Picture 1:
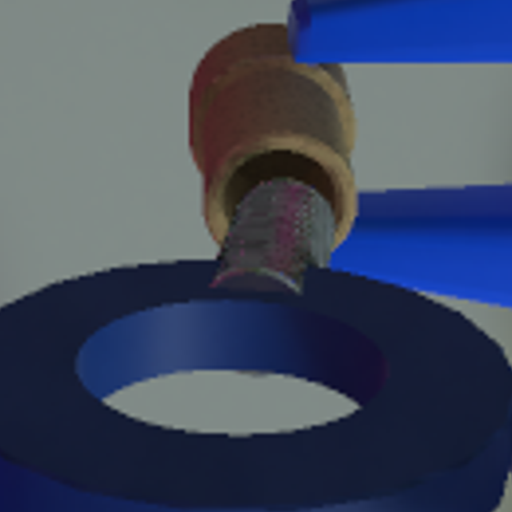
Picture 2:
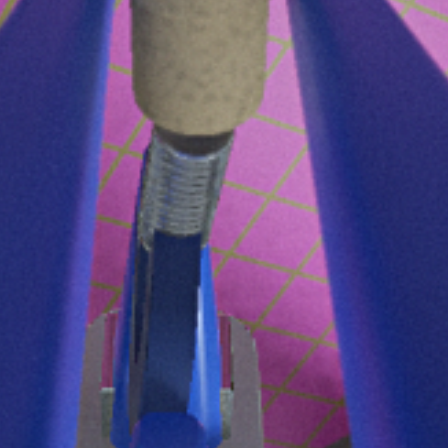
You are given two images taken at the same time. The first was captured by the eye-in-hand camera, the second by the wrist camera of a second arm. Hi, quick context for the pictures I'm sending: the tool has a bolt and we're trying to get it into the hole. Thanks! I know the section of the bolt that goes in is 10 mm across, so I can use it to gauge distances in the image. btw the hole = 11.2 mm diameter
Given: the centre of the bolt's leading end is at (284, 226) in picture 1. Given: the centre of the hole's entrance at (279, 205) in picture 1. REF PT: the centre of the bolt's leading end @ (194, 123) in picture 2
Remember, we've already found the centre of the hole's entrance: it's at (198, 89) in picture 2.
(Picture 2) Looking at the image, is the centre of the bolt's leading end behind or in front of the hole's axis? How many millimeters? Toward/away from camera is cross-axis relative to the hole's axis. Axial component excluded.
0.2 mm in front
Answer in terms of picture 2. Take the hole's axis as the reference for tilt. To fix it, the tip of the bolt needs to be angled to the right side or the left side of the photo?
It needs to be angled to the left side.
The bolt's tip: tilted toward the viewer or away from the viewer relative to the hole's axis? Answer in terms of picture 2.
Toward
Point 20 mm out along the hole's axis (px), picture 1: (290, 306)
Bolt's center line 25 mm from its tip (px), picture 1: (251, 332)
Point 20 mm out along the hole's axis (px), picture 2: (196, 208)
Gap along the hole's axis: 5.3 mm
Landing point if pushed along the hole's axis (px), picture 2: (195, 90)
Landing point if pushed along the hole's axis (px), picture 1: (282, 202)
